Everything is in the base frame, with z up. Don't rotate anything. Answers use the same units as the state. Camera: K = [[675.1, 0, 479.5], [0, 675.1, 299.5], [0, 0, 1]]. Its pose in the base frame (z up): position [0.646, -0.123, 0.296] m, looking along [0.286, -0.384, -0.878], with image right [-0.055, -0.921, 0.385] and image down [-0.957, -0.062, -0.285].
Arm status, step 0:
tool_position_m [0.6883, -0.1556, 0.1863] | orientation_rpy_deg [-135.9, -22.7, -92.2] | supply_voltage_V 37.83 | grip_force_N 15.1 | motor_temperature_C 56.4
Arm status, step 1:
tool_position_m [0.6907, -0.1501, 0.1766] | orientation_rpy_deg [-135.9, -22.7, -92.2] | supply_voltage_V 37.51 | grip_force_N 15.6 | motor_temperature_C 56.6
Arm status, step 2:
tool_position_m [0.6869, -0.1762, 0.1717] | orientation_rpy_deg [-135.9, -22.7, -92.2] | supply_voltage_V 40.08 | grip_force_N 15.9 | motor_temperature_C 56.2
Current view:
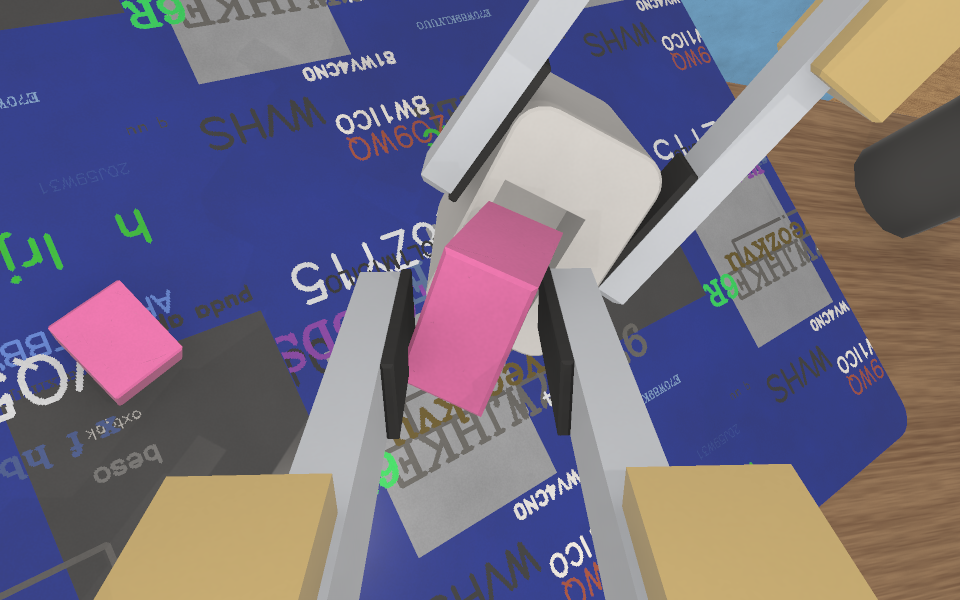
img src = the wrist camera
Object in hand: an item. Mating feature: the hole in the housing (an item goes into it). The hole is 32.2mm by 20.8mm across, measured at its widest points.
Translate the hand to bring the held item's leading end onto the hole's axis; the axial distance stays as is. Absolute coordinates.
[0.6879, -0.1778, 0.1736]

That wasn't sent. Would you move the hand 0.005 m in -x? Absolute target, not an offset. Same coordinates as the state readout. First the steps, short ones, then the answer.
Now at [0.6869, -0.1762, 0.1717]
Move by [-0.0050, 0.0000, 0.0000]
x: 0.6869 - 0.0050 = 0.6819
y: -0.1762 + 0.0000 = -0.1762
z: 0.1717 + 0.0000 = 0.1717
Final answer: [0.6819, -0.1762, 0.1717]

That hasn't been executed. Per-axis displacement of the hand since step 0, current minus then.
[-0.0014, -0.0206, -0.0146]
